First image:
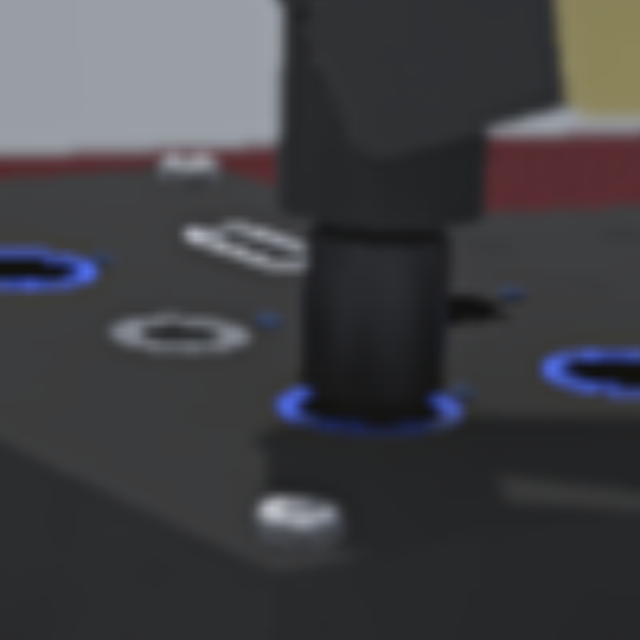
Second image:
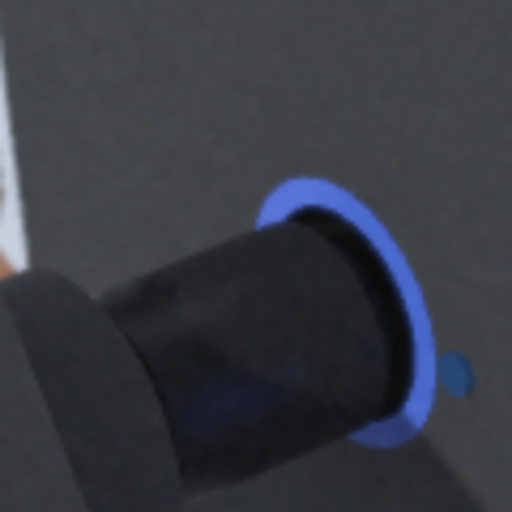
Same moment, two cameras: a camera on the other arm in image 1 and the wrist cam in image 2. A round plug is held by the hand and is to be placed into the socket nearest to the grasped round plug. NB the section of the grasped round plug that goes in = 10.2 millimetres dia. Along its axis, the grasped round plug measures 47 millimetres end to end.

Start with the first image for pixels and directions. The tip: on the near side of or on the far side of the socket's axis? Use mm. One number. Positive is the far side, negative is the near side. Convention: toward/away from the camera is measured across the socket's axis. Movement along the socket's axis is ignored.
0
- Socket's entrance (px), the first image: (369, 409)
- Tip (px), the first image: (370, 406)
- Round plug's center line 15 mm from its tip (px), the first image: (380, 194)
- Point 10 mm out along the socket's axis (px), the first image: (375, 268)
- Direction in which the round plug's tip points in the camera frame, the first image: [-0.07, 0.99, 0.10]
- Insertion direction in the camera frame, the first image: [-0.07, 0.99, 0.10]
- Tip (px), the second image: (340, 316)
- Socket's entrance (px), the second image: (342, 313)
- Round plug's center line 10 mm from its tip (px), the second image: (157, 393)
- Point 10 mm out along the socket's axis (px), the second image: (159, 390)
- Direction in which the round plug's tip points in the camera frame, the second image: [0.88, -0.36, 0.32]
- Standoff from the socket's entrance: 0 mm
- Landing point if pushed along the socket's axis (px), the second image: (343, 315)
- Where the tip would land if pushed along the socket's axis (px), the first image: (370, 409)

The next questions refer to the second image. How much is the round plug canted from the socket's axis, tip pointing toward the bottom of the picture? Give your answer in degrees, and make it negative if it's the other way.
0
